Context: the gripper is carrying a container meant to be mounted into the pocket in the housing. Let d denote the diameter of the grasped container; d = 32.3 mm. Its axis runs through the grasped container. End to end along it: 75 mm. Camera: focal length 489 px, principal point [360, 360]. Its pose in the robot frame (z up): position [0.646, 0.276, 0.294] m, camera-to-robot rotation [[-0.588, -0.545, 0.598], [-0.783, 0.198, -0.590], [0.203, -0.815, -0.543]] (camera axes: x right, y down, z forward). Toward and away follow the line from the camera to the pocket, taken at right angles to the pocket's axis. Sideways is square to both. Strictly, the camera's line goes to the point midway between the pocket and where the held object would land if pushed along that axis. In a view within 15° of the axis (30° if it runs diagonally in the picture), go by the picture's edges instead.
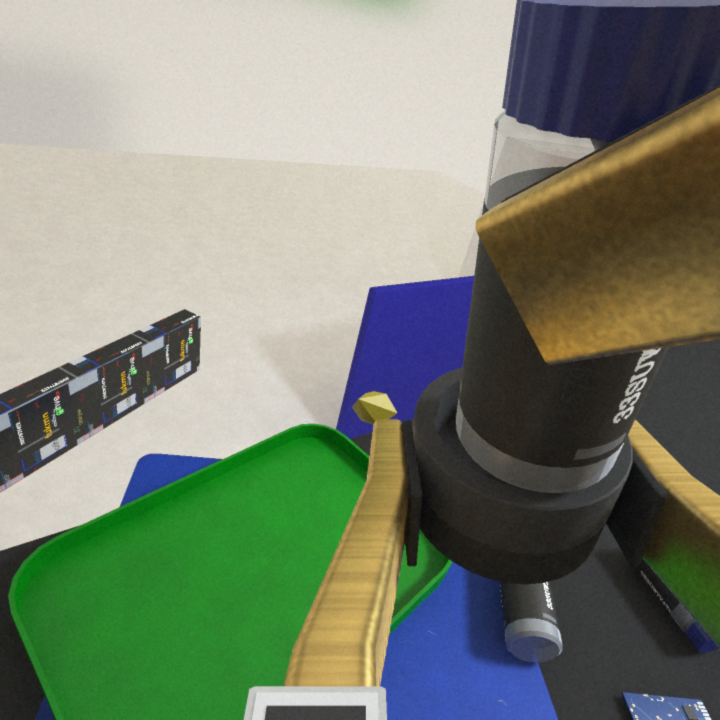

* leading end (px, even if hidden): [531, 434]
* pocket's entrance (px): [518, 422]
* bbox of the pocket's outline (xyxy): [434, 372, 609, 488]
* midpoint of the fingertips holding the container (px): [581, 225]
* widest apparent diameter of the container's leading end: 142 px
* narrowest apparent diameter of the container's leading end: 96 px
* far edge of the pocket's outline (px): [532, 376]
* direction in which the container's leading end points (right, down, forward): [0.04, 0.77, 0.64]
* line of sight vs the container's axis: 44°
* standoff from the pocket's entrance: 1.2 mm
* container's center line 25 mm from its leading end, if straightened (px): [559, 335]
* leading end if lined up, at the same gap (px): [520, 418]
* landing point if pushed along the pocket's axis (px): [530, 438]
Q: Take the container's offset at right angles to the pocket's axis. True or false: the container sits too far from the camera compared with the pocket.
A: False
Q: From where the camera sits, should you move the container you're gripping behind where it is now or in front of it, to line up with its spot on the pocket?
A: Behind
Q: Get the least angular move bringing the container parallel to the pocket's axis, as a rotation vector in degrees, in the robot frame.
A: [4, 2, -1]
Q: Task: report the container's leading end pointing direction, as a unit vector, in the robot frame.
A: [-0.06, -0.25, -0.97]
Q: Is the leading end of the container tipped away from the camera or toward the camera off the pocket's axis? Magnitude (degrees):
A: 5° away
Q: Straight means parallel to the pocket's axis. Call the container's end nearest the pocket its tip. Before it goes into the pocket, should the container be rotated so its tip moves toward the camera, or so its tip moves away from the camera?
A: It should be rotated so its tip moves toward the camera.
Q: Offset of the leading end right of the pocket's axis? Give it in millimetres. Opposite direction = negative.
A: 3.2
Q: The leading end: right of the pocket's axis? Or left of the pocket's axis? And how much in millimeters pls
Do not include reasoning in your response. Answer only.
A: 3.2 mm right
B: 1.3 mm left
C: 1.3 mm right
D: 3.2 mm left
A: A
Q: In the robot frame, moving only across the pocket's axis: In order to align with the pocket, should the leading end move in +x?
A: yes
